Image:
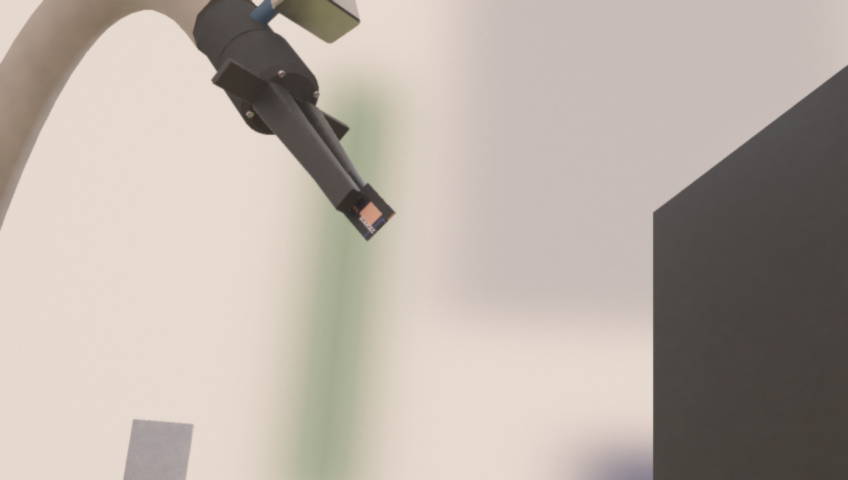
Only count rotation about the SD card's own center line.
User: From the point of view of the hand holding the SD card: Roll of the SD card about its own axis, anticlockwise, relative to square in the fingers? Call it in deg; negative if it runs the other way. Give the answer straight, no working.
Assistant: 11.0
